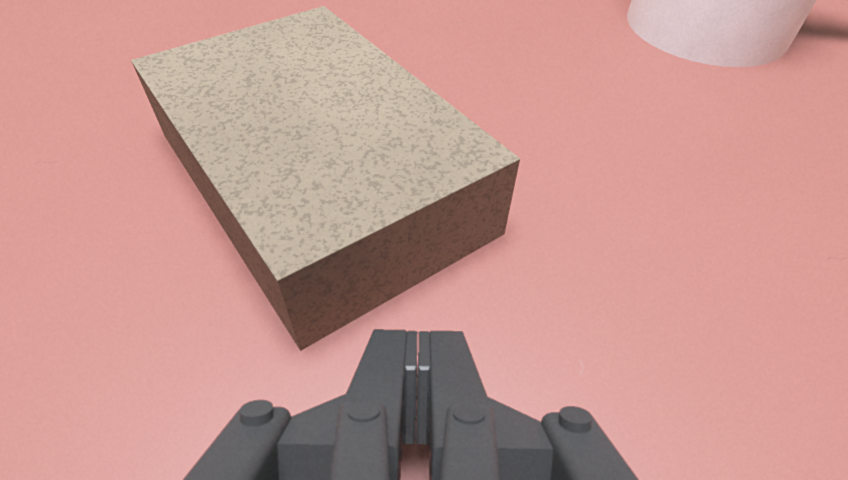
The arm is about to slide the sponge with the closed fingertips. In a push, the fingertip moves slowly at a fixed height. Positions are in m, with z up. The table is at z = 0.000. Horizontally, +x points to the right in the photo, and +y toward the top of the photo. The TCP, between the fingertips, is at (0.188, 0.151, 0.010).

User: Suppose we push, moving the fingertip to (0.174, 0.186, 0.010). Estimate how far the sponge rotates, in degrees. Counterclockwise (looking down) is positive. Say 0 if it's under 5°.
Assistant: 0

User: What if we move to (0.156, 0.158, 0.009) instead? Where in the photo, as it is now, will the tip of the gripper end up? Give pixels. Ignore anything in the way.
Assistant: (273, 338)

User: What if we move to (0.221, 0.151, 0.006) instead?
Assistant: (562, 374)

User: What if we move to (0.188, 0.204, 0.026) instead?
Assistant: (419, 153)
